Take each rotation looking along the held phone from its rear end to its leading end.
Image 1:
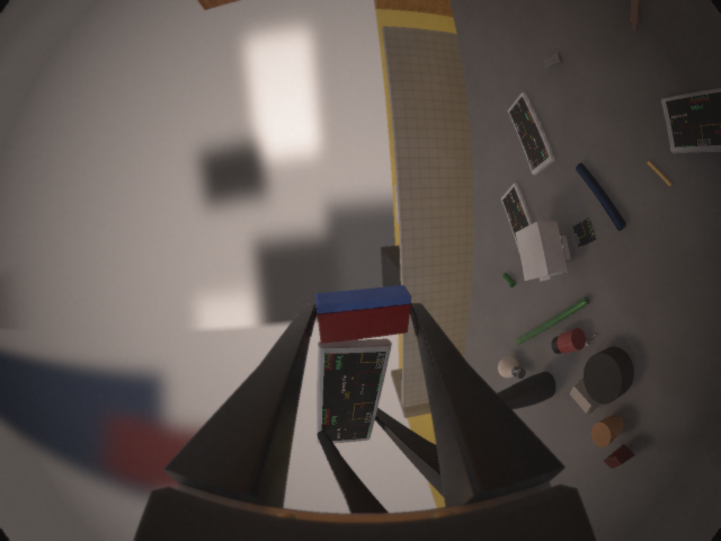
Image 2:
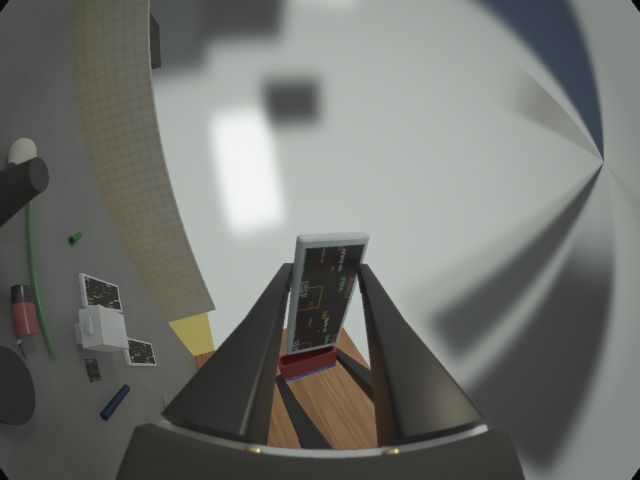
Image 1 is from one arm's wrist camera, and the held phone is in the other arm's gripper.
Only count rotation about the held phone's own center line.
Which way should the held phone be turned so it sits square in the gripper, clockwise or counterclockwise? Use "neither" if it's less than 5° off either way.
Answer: Clockwise
